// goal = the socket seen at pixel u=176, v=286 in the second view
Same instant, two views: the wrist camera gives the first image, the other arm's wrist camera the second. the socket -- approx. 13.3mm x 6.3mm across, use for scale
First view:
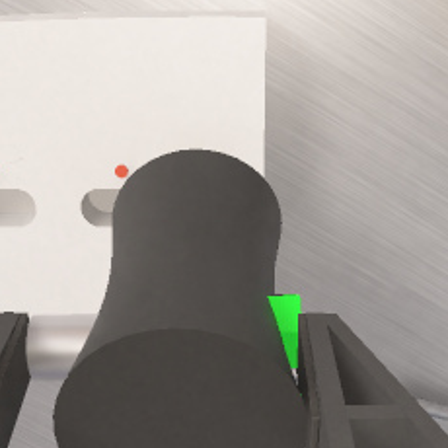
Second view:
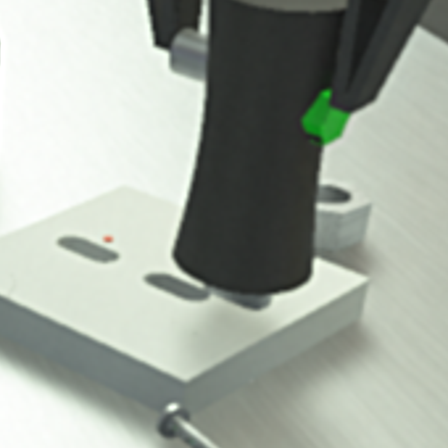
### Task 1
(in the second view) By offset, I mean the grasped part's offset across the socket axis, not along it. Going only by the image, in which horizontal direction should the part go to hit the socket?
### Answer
Leftward
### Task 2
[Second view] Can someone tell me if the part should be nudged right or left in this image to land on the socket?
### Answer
It should be nudged left.
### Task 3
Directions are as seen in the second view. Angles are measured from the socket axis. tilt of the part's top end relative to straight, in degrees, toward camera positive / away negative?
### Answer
+3.2°
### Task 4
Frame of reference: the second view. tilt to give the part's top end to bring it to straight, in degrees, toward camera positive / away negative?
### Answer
-3.2°
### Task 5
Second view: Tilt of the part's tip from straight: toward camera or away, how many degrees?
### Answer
Away, 3.2°
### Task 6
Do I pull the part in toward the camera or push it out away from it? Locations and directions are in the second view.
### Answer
Push it out away from the camera, 5.2 mm.
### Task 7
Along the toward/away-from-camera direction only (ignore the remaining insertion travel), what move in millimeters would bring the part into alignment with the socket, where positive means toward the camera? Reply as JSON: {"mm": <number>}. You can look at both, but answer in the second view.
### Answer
{"mm": -5.2}
